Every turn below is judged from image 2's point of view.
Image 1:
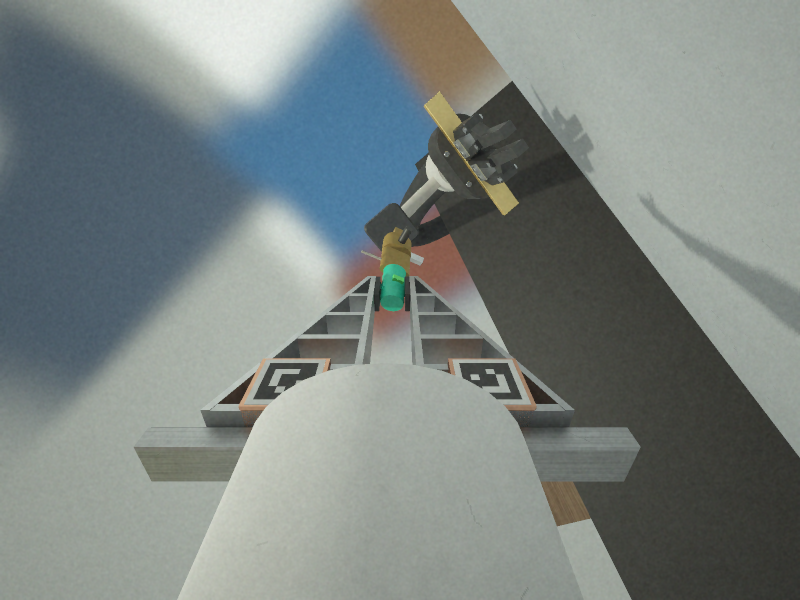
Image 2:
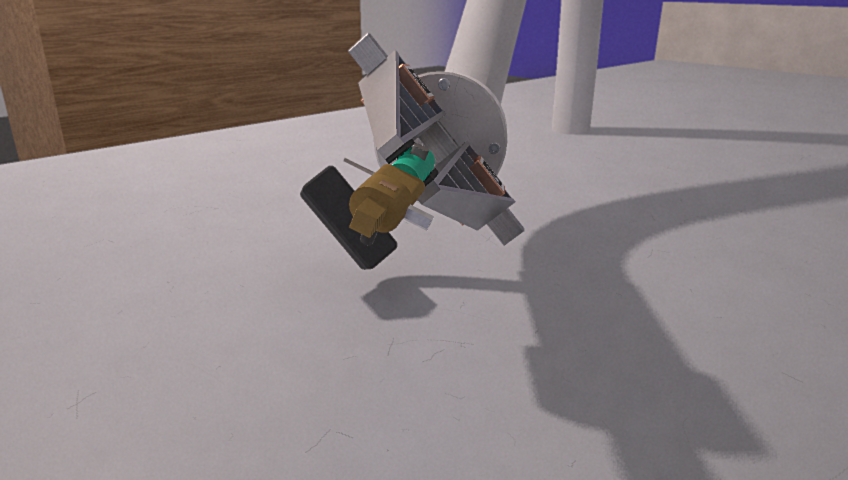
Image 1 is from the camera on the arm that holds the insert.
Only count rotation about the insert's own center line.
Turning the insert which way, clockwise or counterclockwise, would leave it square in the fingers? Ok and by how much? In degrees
clockwise, 26°

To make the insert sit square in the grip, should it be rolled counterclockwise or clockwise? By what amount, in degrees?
clockwise, 26°
